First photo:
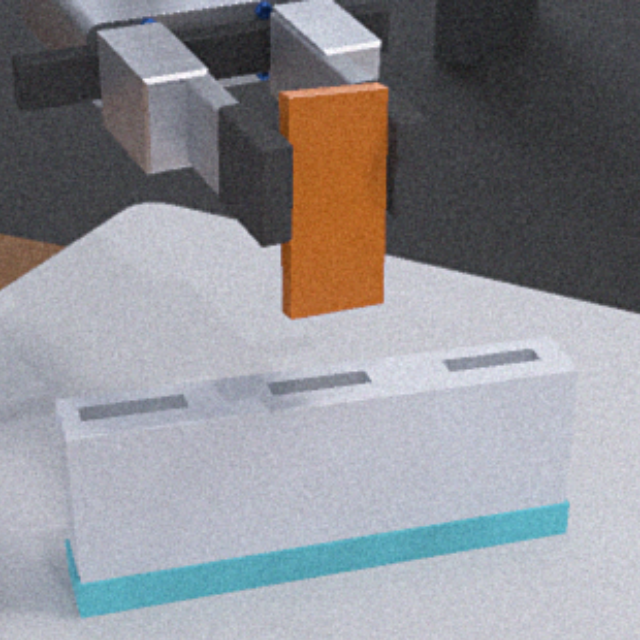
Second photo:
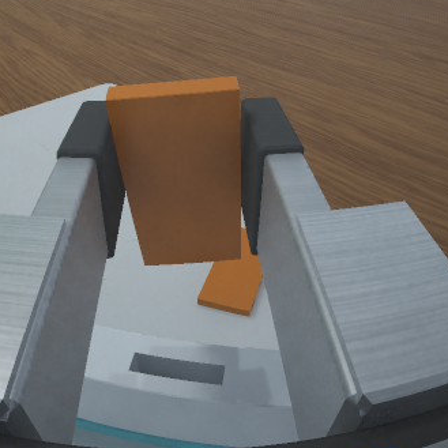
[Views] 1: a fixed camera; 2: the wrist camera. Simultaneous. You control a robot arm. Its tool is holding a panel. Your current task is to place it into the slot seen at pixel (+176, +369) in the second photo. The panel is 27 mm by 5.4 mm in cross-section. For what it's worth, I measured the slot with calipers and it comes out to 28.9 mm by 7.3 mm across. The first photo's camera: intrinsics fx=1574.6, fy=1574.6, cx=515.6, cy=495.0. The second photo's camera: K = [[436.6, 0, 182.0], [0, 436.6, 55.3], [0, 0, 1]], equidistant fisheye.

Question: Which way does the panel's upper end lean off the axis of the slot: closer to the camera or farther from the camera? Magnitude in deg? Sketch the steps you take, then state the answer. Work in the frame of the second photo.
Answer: If it were straight, the panel would be seen about 42° from end-on
It's seen about 36° from end-on
Its upper end leans 42 - 36 = 6° closer to the camera, so its lower end points farther from the camera
Answer: 6 degrees closer
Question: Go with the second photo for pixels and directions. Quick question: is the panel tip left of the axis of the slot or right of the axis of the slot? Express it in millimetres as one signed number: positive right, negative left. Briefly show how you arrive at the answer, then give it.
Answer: Lower end at (192, 256), slot at (176, 369)
Gap along the axis ≈ 34.0 mm
Pushed straight in, it lands at (194, 319)
Its miss has a component of 21.4 px right
Scale that way ≈ 3.13 px/mm
Offset = 21.4 / 3.13 = 6.8 mm
Answer: 6.8
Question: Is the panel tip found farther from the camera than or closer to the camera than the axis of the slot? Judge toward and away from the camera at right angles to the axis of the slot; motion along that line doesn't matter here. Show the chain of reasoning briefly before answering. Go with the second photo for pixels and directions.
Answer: The second photo: lower end at (192, 256), slot at (176, 369)
The first photo: lower end at (333, 308), slot at (319, 382)
Let g be the gap along the axis, d the offset away from the second photo's camera, and s the offset to the right in the second photo
s ≈ 6.8 mm
In the second photo it looks 32.1 mm out along the axis: 0.45 g + 0.89 d - 0.05 s = 32.1
In the first photo it looks 19.3 mm out along the axis: 0.86 g - 0.44 d - 0.25 s = 19.3
Solving: g = 34.2 mm, d = 19.1 mm
Answer: farther
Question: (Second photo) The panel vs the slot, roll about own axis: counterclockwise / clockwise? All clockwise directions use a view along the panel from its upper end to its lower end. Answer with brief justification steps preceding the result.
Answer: Across its lower end, its midline runs from (145, 258) to (239, 252)
Matched to the slot, that would run from (146, 251) to (239, 259)
So it's rolled about 12° counterclockwise
Answer: counterclockwise
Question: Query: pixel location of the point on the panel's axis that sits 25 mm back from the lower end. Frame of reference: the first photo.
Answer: (333, 216)
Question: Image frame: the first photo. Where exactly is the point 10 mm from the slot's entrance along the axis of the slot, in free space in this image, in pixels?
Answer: (319, 351)
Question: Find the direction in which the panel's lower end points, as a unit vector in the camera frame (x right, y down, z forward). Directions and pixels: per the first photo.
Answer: [-0.06, 0.88, 0.47]
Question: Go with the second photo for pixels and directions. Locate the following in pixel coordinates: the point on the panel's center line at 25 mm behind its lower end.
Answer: (184, 197)
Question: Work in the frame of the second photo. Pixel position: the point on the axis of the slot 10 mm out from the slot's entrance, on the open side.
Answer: (175, 354)
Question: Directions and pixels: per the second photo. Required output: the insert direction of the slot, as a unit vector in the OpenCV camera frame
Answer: [0.04, 0.93, 0.38]
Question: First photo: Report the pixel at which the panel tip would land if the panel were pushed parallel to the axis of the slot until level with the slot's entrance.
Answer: (333, 419)
